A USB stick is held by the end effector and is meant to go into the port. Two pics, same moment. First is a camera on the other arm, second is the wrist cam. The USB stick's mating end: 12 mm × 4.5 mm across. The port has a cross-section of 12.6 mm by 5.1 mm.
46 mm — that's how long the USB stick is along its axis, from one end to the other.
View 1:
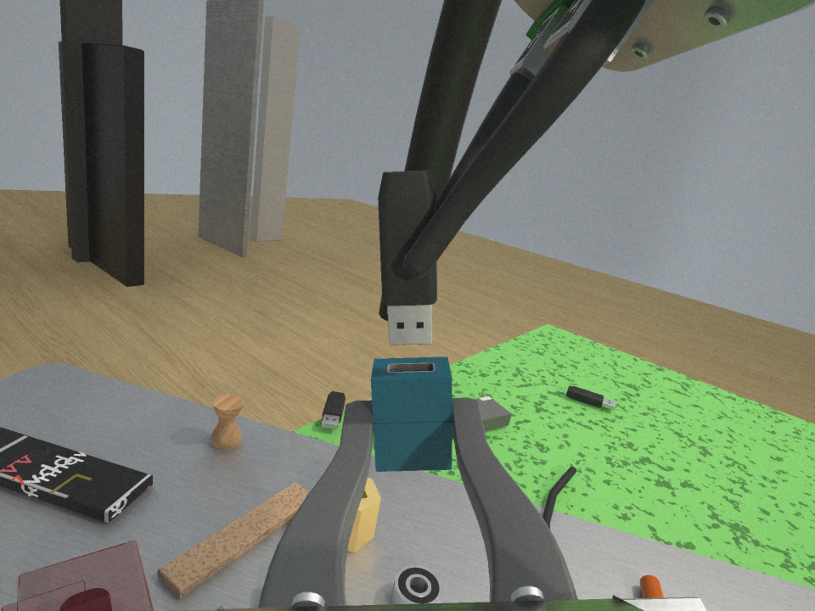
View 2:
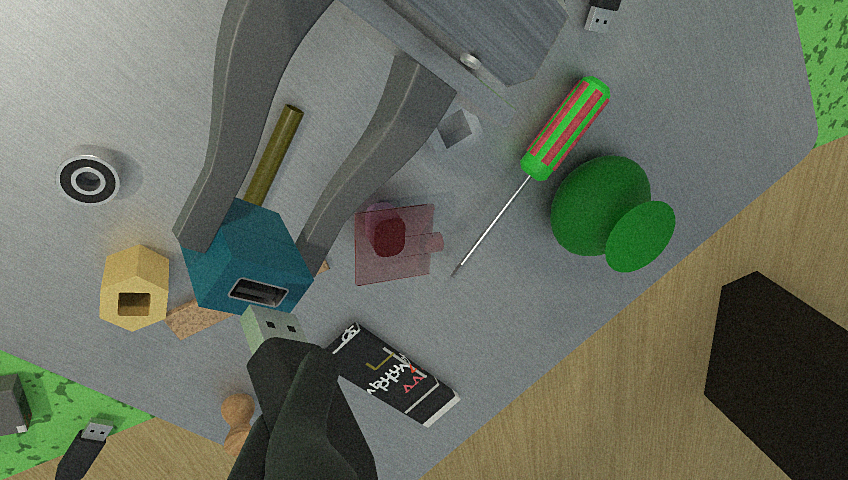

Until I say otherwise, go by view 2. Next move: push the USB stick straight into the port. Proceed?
Yes. It's lined up and straight, so push it straight in.
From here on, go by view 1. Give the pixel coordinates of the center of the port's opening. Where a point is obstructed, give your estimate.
[411, 367]
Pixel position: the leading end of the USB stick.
[410, 341]
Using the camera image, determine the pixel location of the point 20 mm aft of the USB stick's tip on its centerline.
[408, 271]
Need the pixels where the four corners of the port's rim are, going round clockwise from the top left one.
[389, 364], [432, 363], [433, 370], [388, 372]
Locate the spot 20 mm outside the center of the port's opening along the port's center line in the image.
[409, 299]
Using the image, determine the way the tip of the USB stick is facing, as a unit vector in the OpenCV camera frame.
[0.02, 0.96, 0.29]
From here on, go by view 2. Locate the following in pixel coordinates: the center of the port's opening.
[259, 292]
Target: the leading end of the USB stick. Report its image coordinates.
[268, 316]
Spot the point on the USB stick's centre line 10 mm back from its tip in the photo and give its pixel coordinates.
[281, 349]
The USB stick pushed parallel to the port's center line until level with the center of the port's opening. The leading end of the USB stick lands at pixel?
[258, 293]
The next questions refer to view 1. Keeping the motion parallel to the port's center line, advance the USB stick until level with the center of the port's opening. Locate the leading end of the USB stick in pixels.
[411, 367]
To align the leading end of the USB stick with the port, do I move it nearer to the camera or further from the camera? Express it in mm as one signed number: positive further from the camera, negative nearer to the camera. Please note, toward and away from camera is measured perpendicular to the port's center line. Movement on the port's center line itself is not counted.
-0.2
